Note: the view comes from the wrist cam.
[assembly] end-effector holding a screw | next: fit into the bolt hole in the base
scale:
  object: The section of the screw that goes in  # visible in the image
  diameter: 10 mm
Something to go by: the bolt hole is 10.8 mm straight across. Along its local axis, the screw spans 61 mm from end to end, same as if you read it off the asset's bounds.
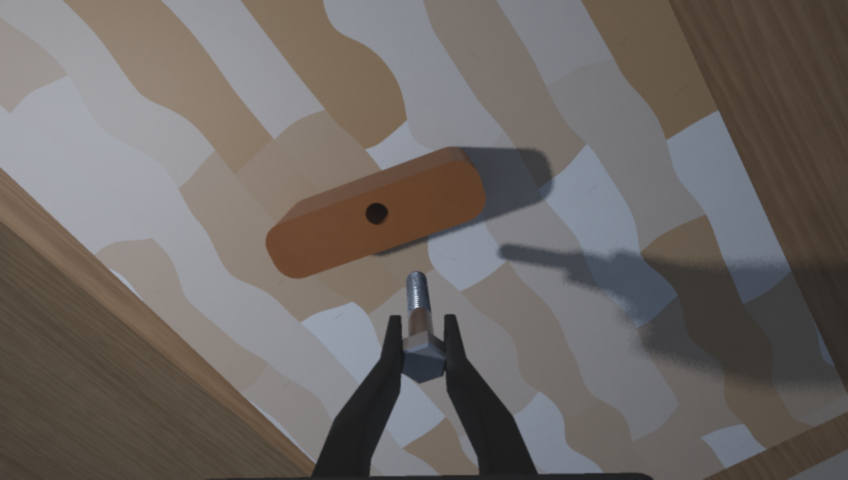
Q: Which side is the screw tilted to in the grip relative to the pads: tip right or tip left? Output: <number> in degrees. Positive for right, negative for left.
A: -3
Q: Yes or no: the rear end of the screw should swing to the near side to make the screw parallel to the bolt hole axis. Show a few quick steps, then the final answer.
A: If it were straight, the screw would be seen about 26° from end-on
It's seen about 29° from end-on
Its rear end leans 29 - 26 = 3° to the far side, so its tip points to the near side
So: yes
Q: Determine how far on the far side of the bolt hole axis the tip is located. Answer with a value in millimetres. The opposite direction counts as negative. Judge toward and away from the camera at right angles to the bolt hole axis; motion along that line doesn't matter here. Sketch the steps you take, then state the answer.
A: Tip at [416, 279], bolt hole at [377, 213]
Gap along the axis ≈ 10.1 mm
Pushed straight in, it lands at [416, 270]
Its miss has a component of 51.2 px to the far side
Scale that way ≈ 1.95 px/mm
Offset = 51.2 / 1.95 = 26.3 mm
So: 26.3
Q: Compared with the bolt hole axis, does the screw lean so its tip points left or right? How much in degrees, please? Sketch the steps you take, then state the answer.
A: Tip at [416, 279]
50 mm back along its center line: [422, 345]
If it were straight, that would be at [415, 339]
The difference has a component of 7.5 px right
At about 2.75 px/mm, that's 7.5 / 2.75 = 2.7 mm
Its rear end leans asin(2.7 / 50) = 3° that way, so its tip points left
So: 3° left
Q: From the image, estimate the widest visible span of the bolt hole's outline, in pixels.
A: 23
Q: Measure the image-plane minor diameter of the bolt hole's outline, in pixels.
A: 22
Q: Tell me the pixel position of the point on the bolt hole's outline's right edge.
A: [388, 215]
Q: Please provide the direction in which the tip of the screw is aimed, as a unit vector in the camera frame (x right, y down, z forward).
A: [-0.06, -0.39, 0.92]
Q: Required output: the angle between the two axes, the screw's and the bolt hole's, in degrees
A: 4
